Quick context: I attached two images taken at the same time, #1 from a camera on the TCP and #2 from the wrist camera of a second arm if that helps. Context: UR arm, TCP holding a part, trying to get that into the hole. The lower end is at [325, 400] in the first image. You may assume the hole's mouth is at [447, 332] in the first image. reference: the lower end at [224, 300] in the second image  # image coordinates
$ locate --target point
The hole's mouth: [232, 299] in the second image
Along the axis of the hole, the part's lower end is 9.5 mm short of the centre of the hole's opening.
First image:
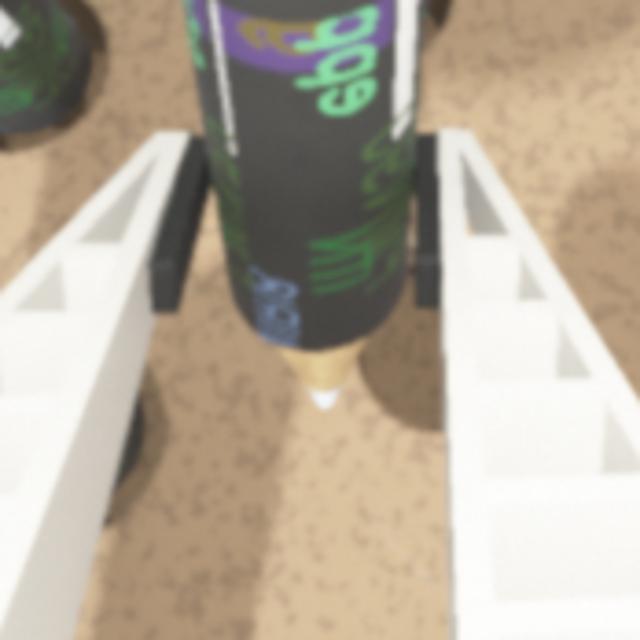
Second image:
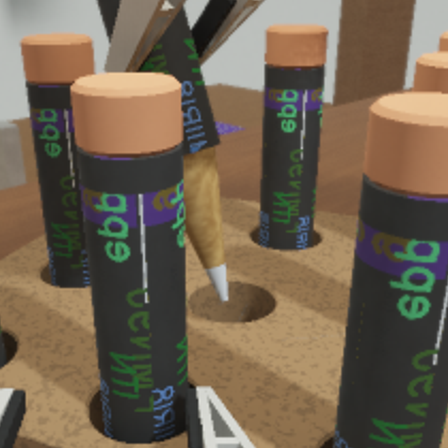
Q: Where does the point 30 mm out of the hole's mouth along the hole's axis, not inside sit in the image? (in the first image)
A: [456, 317]
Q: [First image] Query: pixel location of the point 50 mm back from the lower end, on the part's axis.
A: [316, 209]
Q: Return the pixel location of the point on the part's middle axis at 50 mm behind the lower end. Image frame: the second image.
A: [168, 103]
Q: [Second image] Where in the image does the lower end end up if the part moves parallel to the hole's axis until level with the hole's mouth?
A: [224, 332]
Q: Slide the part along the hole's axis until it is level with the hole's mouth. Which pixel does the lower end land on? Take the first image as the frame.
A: [329, 401]
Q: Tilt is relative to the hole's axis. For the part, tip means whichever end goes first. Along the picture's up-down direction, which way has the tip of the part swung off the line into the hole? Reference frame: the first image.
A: Downward
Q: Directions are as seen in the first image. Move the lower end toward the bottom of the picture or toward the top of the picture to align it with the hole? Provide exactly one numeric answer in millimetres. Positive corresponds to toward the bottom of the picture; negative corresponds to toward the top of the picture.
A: -8.8
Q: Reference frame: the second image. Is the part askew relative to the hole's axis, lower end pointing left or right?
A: Right
